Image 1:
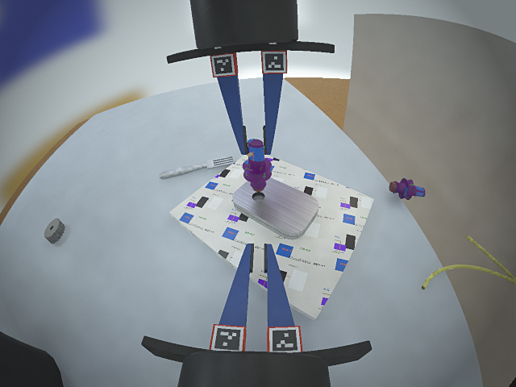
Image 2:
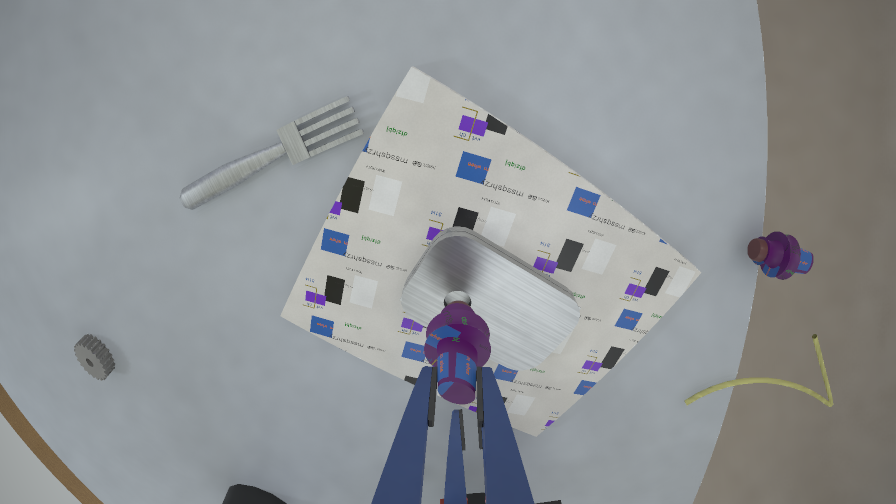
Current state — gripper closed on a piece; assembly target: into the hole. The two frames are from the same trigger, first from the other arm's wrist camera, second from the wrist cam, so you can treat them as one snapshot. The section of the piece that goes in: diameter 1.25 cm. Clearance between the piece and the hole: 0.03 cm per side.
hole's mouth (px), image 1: (258, 196)
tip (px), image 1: (258, 188)
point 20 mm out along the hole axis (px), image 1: (257, 181)
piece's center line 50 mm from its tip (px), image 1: (255, 143)
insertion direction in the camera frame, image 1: [0.07, 0.73, 0.68]
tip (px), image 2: (458, 310)
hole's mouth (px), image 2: (457, 302)
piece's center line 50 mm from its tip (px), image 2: (456, 389)
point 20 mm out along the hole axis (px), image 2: (456, 327)
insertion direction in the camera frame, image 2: [0.03, -0.44, 0.90]
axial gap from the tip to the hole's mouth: 9.8 mm
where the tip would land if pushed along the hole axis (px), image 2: (458, 299)
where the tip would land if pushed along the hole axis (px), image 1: (259, 195)
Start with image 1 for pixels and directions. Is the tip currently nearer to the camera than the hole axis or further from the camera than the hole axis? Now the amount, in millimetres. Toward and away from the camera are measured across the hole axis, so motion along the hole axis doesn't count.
further, 1.9 mm
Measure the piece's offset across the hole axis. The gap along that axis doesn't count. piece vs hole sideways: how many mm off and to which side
0.8 mm, right
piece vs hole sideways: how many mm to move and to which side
0.8 mm, left
